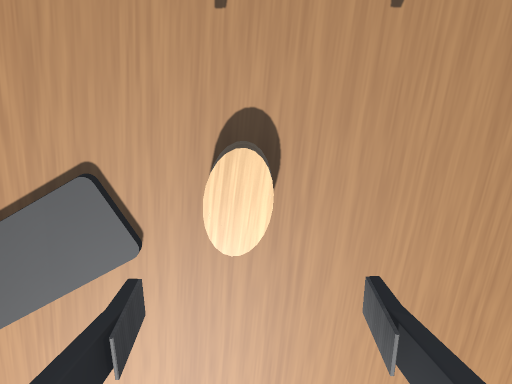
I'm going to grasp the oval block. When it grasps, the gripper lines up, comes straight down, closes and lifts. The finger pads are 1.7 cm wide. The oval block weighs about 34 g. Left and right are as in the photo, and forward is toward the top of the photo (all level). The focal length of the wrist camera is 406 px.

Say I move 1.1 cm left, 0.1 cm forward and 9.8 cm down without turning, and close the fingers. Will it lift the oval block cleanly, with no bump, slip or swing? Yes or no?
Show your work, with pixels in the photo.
Open fingertips: (165, 208) and (306, 207)
Their height above the table: 2.4 cm
Way in: clear.
Between the pads: nothing. They close 0.2 cm short of it.
Answer: No

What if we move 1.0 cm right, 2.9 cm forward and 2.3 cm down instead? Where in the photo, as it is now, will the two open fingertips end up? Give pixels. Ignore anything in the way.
(174, 209) and (378, 207)

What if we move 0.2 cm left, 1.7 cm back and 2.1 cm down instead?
(155, 303) and (345, 301)
